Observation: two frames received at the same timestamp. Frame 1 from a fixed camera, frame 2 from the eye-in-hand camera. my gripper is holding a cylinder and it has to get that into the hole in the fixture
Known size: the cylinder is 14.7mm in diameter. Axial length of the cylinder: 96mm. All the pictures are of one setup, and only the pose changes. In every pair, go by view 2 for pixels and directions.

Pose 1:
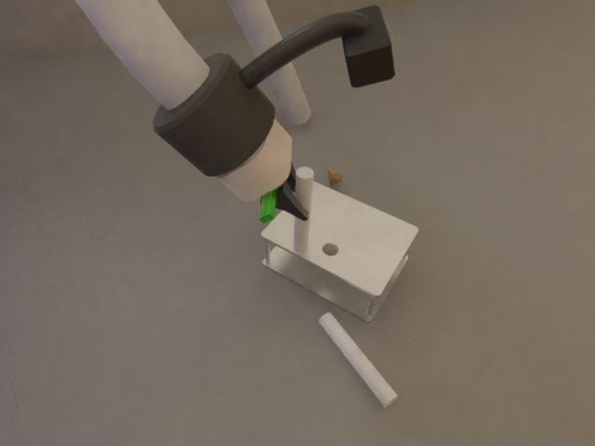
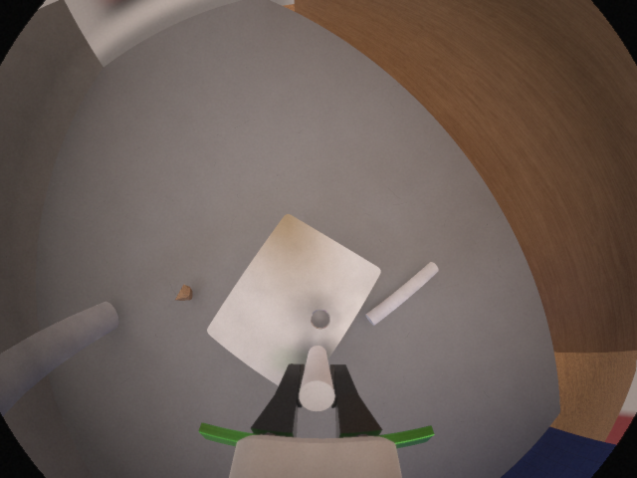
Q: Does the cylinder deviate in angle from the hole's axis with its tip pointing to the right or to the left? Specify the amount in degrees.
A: 0.0°
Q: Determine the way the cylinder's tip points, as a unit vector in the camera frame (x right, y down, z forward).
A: [0.00, 0.31, 0.95]

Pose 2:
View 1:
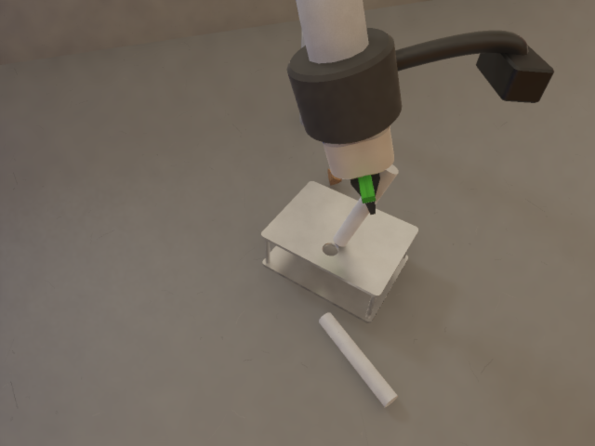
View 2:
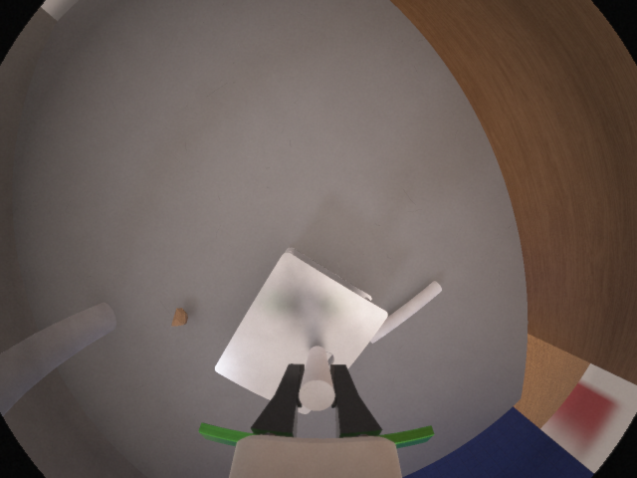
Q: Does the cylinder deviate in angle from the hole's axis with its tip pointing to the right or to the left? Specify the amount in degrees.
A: 0.9° right
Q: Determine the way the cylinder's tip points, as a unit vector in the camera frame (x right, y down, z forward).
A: [0.00, 0.31, 0.95]

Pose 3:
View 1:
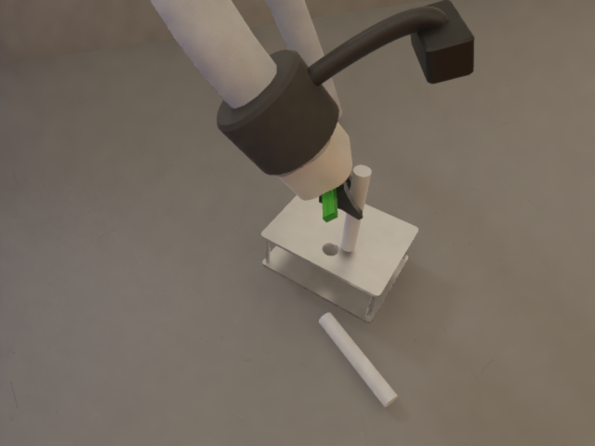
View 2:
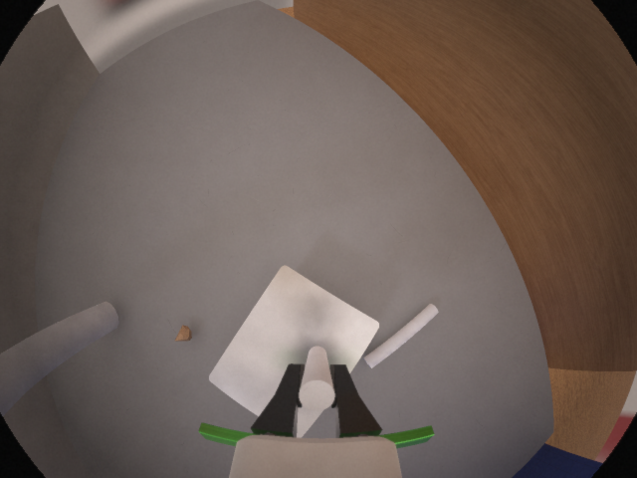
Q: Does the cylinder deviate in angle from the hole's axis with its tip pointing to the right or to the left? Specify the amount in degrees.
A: 0.0°
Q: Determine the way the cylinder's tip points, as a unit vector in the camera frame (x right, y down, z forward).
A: [0.00, 0.31, 0.95]

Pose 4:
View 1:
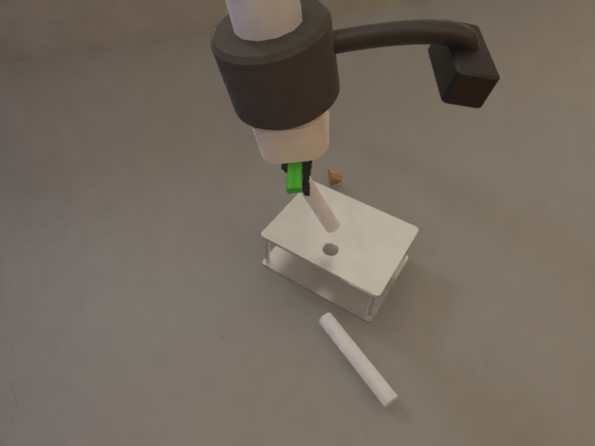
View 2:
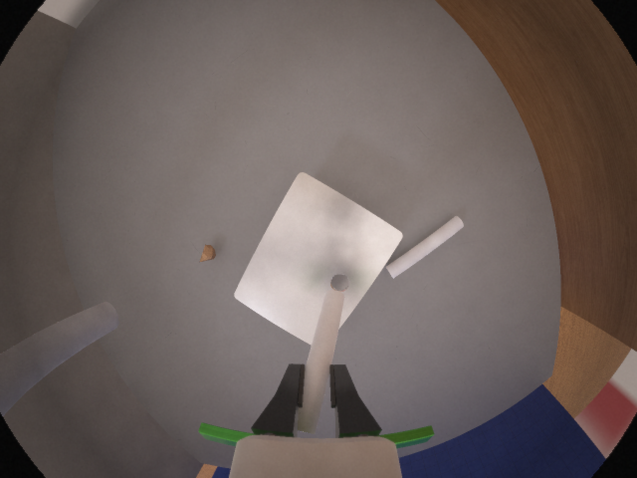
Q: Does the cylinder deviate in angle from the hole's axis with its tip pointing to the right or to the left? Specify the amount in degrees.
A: 5.1° right
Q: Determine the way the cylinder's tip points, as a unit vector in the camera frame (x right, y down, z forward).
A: [0.22, -0.63, 0.75]

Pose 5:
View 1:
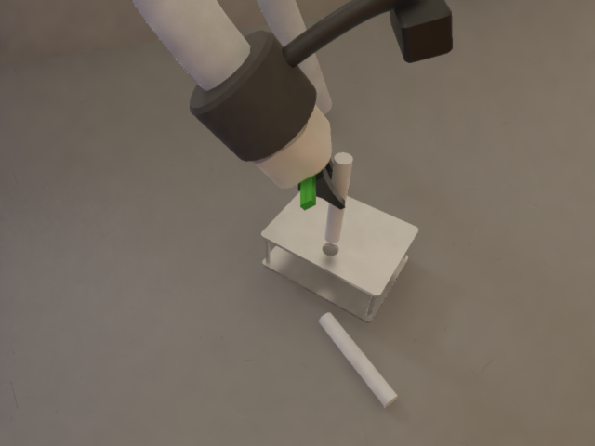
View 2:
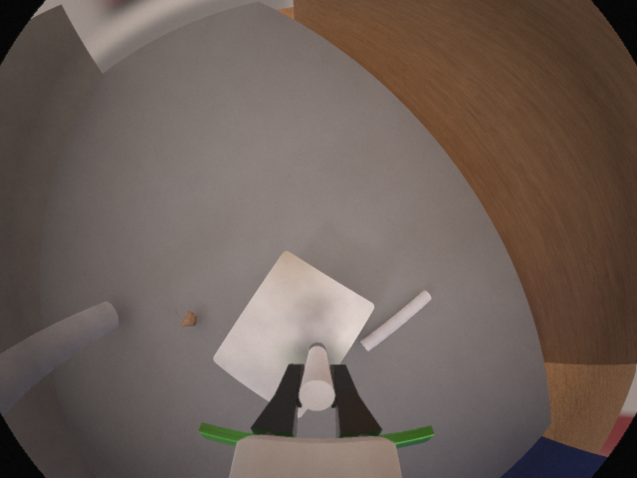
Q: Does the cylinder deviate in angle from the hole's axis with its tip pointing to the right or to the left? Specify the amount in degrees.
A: 0.0°
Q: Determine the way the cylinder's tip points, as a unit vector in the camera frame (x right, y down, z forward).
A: [0.00, 0.31, 0.95]
